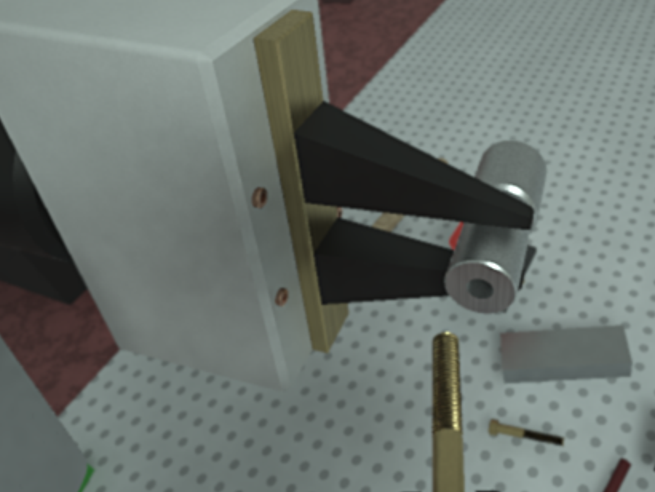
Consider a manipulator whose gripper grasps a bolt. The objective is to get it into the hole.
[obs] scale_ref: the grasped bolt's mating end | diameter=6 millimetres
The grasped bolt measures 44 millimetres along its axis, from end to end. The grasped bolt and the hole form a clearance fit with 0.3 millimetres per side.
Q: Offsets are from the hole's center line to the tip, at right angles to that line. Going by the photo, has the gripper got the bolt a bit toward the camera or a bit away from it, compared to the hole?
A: A bit away from the camera, 1.2 mm.
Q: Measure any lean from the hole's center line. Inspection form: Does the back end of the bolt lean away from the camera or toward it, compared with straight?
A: The back end leans 3° toward the camera.
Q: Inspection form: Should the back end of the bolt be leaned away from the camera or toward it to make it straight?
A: The back end should be leaned 3° away from the camera.
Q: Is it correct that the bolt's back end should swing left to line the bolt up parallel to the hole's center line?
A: yes
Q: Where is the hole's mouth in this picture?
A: (480, 289)
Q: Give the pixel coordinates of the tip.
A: (445, 340)
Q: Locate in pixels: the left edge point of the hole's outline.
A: (466, 285)
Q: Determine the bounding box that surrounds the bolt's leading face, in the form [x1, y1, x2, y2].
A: [432, 331, 458, 348]
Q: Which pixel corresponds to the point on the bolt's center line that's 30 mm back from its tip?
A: (448, 473)
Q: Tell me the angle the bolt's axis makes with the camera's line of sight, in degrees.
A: 51°
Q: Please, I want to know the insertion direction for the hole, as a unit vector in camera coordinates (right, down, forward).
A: [0.23, -0.60, 0.76]
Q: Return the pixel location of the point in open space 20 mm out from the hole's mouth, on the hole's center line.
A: (461, 355)
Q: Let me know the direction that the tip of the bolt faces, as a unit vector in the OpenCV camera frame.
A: [-0.02, -0.62, 0.79]
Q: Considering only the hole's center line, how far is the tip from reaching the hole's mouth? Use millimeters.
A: 16.5 mm
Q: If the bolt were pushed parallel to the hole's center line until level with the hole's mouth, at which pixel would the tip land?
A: (461, 287)
